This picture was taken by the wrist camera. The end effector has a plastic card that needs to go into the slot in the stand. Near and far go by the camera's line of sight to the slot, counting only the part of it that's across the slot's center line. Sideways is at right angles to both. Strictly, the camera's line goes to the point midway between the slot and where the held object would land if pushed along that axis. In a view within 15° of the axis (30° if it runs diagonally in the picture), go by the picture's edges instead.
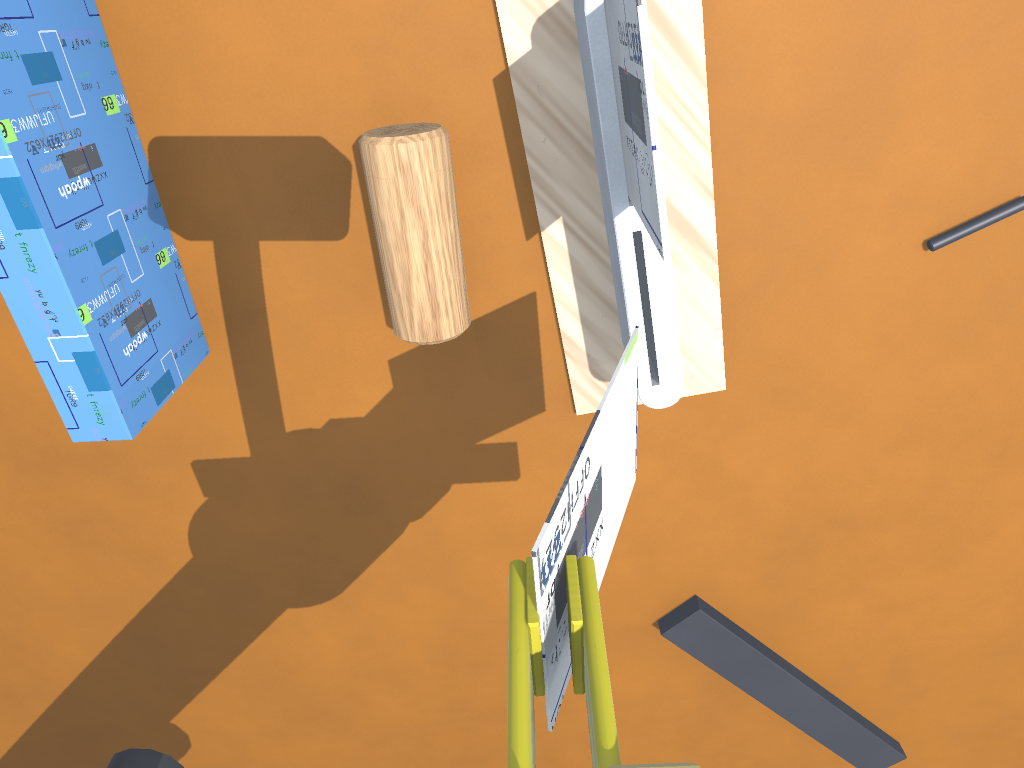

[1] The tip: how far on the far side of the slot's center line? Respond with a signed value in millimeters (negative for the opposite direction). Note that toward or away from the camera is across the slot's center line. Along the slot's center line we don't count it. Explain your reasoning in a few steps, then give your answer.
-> Tip at (636, 407), slot at (646, 313)
Gap along the axis ≈ 34.7 mm
Pushed straight in, it lands at (620, 352)
Its miss has a component of 29.1 px further from the camera
Scale that way ≈ 2.67 px/mm
Offset = 29.1 / 2.67 = 10.9 mm
=> +10.9
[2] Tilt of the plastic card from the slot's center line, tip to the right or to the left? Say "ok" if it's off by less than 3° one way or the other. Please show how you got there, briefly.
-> Tip at (636, 407)
50 mm back along its center line: (591, 523)
If it were straight, that would be at (669, 523)
The difference has a component of 74.1 px to the left
At about 4.33 px/mm, that's 74.1 / 4.33 = 17.1 mm
Its back end leans asin(17.1 / 50) = 20° that way, so its tip points to the right
=> right
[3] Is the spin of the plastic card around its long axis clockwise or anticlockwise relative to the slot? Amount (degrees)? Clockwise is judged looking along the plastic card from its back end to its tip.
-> clockwise, 8°
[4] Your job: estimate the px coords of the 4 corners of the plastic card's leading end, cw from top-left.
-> (636, 329), (639, 329), (636, 474), (633, 474)
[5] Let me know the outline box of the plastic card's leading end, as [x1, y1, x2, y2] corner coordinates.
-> [633, 329, 639, 474]
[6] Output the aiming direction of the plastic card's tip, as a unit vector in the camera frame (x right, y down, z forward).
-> [0.36, -0.52, 0.78]
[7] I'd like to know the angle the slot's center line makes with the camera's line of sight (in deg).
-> 26°
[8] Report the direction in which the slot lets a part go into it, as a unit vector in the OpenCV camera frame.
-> [0.01, -0.50, 0.87]
